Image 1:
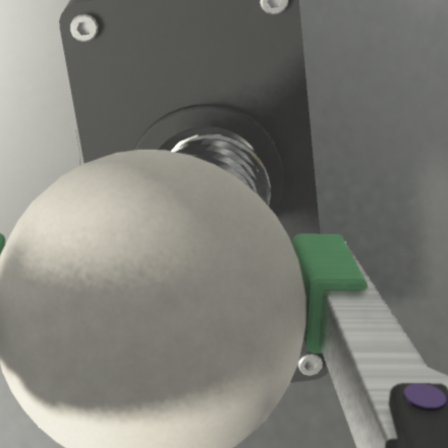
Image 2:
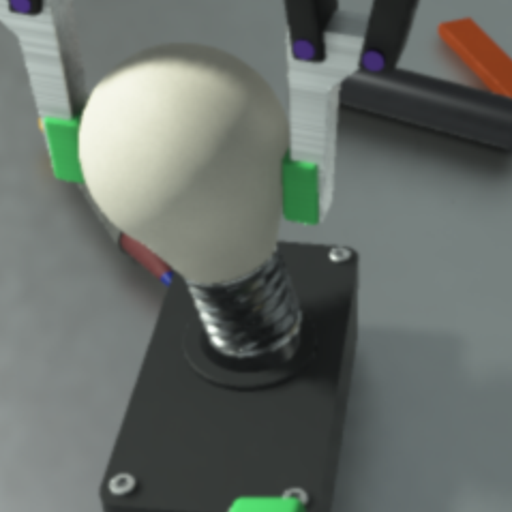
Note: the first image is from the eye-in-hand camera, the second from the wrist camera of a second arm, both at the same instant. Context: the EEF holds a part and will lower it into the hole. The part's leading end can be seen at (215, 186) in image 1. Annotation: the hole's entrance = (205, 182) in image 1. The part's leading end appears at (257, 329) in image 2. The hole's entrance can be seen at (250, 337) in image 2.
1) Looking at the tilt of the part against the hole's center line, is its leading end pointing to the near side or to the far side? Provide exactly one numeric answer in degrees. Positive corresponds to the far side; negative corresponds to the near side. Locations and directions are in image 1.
5
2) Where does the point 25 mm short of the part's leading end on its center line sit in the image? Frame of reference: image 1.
(191, 229)
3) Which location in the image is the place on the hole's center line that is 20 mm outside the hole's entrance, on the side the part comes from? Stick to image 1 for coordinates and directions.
(211, 218)
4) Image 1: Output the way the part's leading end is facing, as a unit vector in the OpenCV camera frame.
[0.27, -0.26, 0.92]
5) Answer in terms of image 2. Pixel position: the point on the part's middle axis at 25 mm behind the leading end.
(228, 255)
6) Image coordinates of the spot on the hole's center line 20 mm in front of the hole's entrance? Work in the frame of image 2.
(246, 282)
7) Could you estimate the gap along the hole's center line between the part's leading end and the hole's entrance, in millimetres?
3.3
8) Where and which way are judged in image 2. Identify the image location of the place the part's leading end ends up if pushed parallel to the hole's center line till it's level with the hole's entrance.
(258, 338)
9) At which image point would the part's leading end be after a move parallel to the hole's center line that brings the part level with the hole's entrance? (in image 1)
(214, 180)
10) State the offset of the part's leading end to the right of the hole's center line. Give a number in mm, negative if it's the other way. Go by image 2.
2.1
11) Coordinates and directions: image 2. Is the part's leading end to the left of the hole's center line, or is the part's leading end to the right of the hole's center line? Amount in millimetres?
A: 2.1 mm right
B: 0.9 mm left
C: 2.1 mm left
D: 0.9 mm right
A
